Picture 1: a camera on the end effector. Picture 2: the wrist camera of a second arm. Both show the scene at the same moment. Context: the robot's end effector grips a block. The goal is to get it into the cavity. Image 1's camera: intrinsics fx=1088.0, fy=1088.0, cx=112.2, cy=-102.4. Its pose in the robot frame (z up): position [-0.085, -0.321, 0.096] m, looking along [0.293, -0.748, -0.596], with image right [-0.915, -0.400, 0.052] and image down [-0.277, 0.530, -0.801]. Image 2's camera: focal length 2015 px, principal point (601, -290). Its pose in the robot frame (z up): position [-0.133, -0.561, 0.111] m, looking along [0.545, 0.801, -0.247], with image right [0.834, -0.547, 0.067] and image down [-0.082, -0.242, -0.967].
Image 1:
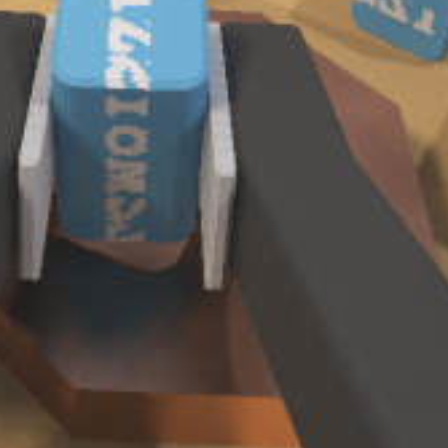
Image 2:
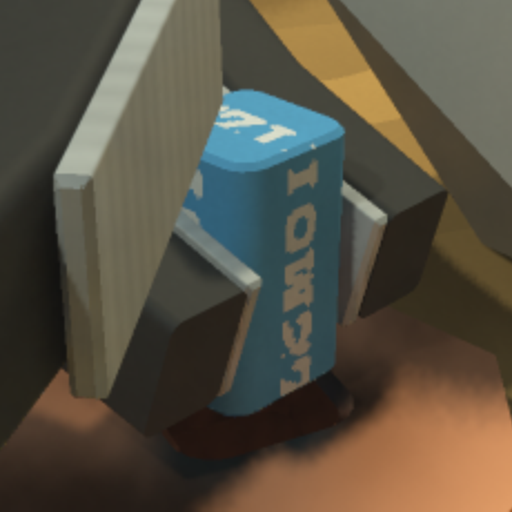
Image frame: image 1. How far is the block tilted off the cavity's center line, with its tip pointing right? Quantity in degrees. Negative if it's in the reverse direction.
3

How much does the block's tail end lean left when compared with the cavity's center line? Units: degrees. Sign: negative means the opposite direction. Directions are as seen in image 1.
3

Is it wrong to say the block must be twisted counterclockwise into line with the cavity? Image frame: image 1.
Yes

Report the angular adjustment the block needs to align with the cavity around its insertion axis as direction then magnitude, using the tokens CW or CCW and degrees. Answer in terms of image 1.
CW 21

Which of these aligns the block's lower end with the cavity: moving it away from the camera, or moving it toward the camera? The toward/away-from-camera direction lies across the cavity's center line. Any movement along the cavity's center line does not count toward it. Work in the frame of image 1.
away

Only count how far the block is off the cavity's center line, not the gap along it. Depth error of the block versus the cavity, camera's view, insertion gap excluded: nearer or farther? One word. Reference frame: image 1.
nearer

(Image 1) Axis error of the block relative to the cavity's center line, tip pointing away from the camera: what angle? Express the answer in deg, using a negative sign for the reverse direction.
2

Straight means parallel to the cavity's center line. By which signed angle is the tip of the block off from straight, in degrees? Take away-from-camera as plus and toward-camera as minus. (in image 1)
+2°

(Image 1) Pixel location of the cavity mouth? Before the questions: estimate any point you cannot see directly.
(130, 191)

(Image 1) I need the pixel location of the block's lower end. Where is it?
(127, 186)

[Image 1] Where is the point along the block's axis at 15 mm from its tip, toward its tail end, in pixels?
(129, 98)

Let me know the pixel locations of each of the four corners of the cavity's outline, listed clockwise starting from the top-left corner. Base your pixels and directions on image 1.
(95, 119), (219, 165), (170, 272), (35, 218)

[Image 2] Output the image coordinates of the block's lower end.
(238, 368)

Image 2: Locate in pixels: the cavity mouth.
(241, 391)

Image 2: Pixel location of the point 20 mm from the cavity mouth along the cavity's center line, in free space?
(246, 209)

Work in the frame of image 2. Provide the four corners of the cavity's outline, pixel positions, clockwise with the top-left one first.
(133, 371), (282, 331), (351, 412), (196, 458)

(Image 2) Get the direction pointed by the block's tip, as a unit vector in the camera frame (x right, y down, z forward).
[-0.06, 0.98, 0.19]

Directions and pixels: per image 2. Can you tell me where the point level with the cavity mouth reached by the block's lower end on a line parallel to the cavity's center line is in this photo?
(237, 386)

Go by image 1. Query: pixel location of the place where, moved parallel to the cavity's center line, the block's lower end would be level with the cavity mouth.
(126, 197)

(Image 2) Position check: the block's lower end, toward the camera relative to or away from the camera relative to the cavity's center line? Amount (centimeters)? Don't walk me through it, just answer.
away, 0.09 cm

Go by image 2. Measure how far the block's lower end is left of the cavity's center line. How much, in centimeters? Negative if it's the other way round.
0.04

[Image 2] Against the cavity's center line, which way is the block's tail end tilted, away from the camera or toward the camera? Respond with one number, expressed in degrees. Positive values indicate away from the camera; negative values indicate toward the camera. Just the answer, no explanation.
3

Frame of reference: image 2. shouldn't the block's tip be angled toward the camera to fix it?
no
